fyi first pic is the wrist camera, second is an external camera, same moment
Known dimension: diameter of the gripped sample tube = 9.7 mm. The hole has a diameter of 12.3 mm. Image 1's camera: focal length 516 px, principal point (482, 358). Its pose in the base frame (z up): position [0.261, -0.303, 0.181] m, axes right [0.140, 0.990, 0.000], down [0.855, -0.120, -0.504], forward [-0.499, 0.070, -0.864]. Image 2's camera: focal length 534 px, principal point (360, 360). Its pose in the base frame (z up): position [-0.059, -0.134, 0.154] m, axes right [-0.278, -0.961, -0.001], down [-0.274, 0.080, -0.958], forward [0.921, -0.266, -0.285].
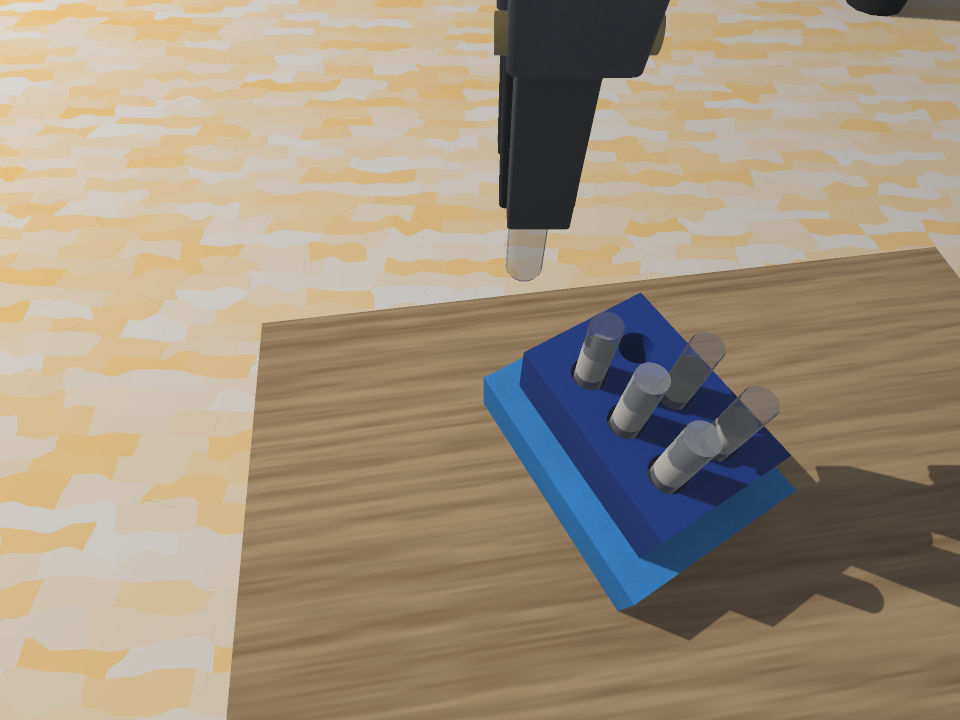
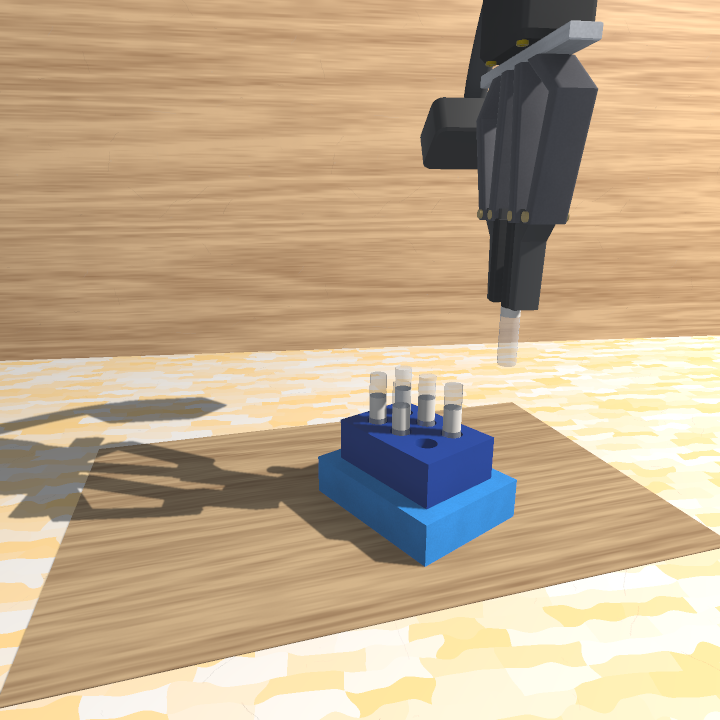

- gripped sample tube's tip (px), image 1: (523, 268)
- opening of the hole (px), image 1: (636, 347)
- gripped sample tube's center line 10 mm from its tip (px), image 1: (526, 242)
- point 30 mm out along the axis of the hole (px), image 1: (663, 293)
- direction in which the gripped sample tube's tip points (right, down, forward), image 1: [0.00, 0.51, 0.86]
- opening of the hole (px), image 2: (426, 443)
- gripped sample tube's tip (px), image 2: (506, 364)
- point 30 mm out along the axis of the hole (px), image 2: (428, 389)
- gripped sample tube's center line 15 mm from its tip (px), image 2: (508, 336)
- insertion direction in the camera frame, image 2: [0.00, 0.96, 0.29]
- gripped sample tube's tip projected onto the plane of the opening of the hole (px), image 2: (500, 438)
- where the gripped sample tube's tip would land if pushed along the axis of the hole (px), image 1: (515, 348)

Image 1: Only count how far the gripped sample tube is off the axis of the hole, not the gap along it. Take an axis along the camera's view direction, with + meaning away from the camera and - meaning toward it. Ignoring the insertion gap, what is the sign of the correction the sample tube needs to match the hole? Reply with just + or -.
+

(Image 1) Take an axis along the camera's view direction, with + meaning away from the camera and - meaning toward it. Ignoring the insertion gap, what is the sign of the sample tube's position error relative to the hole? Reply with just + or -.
-

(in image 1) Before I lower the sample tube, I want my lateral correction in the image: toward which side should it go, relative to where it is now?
The right.

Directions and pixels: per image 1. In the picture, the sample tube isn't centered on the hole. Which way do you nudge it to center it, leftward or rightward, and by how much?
Rightward, 39 mm

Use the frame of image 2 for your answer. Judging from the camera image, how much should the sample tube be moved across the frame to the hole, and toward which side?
38 mm toward the left

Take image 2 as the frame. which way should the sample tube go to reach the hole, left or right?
left
